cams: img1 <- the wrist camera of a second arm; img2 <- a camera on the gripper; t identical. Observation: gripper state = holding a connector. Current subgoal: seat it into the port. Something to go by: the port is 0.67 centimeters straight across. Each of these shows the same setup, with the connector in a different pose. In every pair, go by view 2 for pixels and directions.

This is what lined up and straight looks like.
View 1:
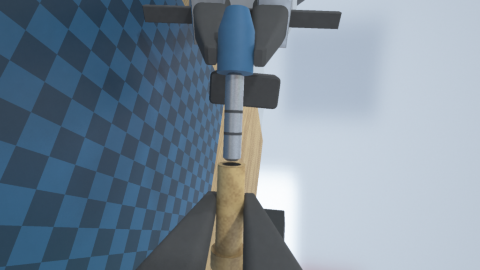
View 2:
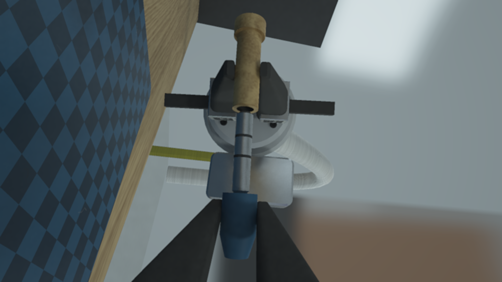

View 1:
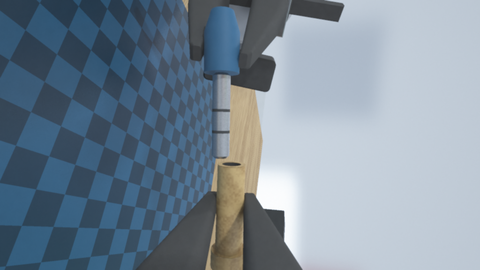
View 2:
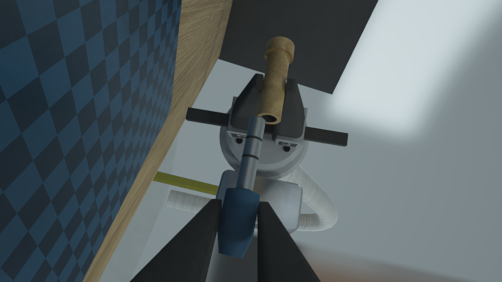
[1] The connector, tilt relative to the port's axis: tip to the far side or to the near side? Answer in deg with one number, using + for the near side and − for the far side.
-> 0
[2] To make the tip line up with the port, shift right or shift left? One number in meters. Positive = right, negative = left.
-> +0.0042
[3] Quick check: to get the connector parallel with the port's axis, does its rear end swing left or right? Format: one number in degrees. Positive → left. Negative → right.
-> -1

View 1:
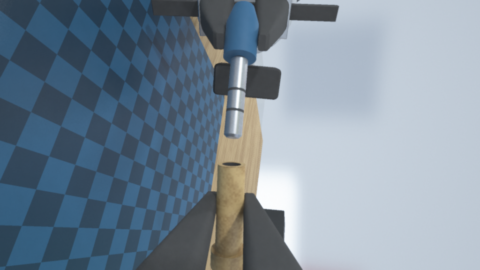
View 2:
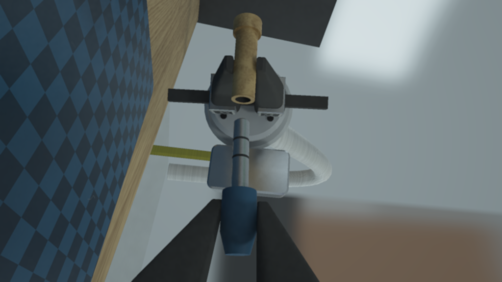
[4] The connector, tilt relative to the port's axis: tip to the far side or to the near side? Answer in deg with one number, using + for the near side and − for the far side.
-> -15
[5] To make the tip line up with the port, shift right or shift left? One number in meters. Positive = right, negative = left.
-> 0.0000
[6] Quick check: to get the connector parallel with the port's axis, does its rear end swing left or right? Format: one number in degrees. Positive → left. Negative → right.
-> +2

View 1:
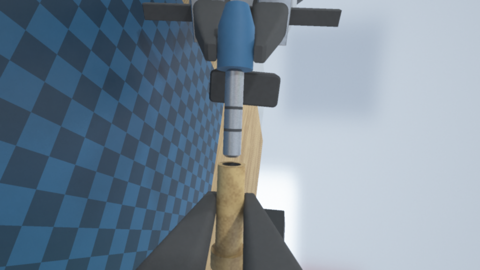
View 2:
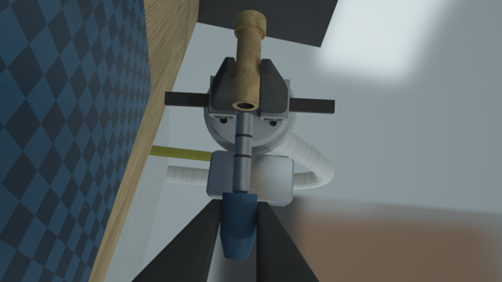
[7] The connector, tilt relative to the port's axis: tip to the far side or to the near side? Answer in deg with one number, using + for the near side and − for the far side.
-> 0
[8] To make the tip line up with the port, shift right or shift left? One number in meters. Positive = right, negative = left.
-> +0.0001
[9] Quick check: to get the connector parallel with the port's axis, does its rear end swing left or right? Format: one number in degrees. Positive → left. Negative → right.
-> 0

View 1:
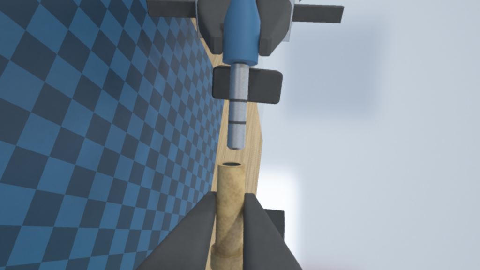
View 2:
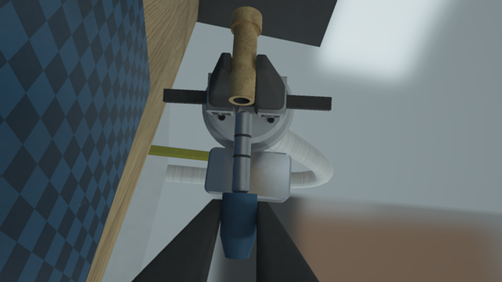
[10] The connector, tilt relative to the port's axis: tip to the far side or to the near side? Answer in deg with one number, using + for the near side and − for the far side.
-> 0
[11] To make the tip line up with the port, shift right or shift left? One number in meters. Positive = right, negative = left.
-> -0.0012
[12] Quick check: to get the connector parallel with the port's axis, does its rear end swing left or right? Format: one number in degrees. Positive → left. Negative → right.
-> +1
